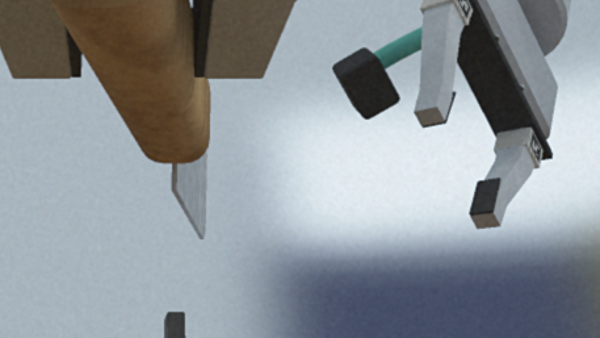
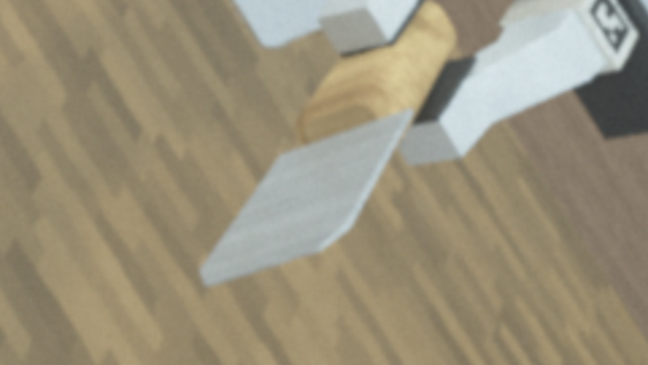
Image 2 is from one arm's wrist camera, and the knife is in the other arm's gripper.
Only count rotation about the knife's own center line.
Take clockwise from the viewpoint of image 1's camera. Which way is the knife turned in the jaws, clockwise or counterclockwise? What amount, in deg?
Clockwise, 3°

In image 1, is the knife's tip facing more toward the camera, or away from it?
Away

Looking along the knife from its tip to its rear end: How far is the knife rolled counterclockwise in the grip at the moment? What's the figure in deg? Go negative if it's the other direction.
+3

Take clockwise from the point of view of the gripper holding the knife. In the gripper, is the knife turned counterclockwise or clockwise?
Clockwise
